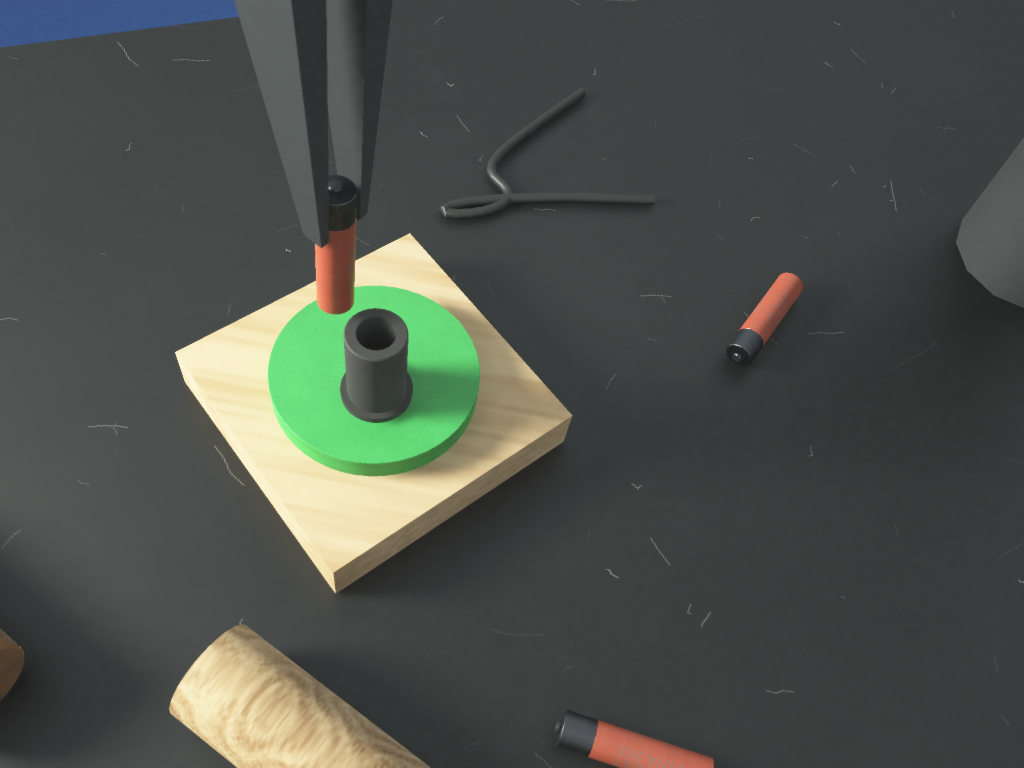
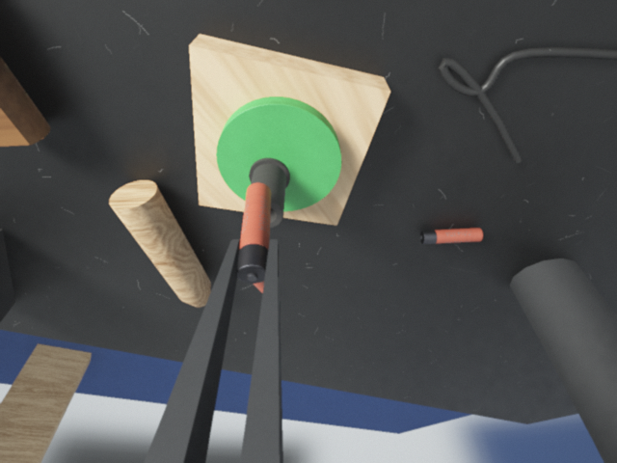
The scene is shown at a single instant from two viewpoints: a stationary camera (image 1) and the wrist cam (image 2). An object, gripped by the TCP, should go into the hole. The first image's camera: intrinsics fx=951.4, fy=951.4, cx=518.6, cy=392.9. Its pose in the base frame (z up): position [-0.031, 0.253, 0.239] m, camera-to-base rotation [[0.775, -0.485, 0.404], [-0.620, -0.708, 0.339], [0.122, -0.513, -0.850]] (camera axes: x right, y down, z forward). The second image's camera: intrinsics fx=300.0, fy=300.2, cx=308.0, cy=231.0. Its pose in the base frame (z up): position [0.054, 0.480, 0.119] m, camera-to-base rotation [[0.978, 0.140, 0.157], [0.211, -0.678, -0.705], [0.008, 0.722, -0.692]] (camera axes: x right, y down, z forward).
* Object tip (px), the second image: [259, 192]
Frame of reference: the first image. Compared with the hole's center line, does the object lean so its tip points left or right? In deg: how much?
Left, 2°
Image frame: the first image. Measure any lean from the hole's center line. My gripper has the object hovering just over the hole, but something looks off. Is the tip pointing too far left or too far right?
Too far left.
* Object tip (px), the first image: [335, 300]
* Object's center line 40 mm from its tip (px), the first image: [335, 200]
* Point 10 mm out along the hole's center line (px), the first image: [375, 312]
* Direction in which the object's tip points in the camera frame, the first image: [-0.16, 0.55, 0.82]
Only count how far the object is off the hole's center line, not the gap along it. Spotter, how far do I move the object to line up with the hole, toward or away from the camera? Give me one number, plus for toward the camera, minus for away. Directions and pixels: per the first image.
+10.5 mm
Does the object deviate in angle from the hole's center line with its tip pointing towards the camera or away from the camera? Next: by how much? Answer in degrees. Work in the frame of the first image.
Towards, 2°
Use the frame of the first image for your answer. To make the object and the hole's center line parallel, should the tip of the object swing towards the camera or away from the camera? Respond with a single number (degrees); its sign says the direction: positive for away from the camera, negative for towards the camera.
2
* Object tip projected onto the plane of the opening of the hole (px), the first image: [335, 304]
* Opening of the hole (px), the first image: [376, 333]
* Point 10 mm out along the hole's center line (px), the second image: [262, 230]
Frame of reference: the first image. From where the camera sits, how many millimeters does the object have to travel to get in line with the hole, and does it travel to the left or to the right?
11.0 mm, to the right
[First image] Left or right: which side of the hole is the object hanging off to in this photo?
left
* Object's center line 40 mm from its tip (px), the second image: [253, 265]
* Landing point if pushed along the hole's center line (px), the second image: [259, 189]
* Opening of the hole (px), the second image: [264, 215]
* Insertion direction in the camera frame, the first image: [-0.12, 0.51, 0.85]
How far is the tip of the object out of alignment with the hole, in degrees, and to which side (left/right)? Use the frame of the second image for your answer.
3 degrees, left
